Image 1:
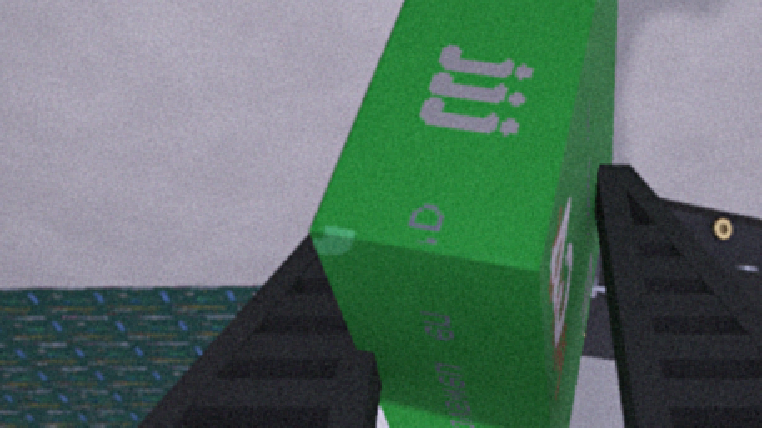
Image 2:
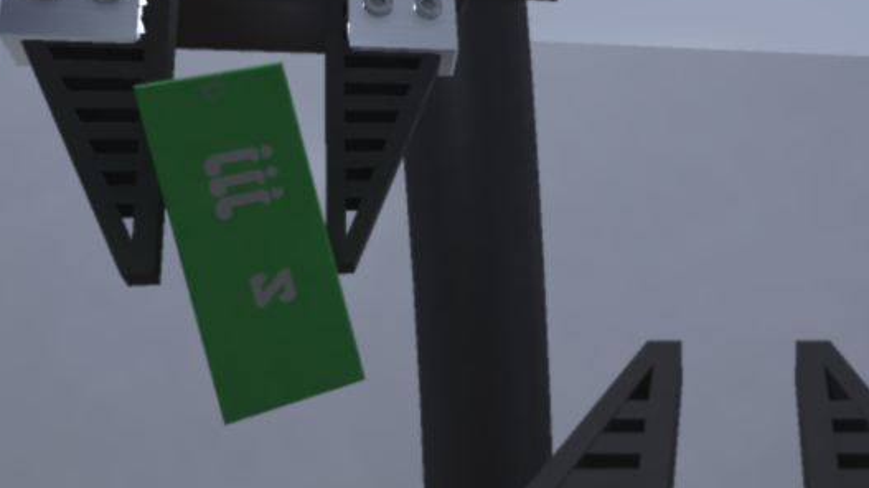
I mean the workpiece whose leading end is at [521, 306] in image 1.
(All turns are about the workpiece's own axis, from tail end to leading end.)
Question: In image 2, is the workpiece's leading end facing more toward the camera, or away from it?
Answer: Toward
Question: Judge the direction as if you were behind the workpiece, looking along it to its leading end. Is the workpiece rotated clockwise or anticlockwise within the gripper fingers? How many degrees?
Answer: Clockwise, 12.8°
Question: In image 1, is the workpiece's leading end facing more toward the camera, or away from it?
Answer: Away
